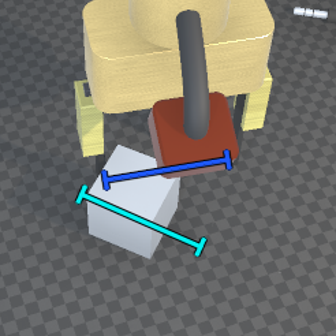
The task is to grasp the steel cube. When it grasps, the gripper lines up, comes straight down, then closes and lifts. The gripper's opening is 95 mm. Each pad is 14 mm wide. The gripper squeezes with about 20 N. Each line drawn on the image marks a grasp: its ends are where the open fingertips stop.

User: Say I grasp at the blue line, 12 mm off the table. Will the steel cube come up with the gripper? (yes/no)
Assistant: no
